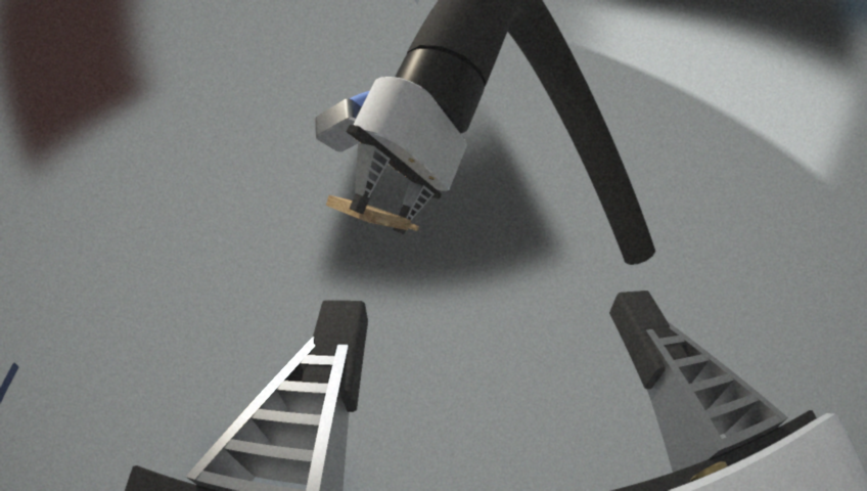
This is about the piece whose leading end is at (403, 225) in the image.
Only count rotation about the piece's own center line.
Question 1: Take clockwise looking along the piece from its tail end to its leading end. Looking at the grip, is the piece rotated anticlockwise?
No
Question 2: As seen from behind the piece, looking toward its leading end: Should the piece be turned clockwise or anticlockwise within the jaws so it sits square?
Anticlockwise
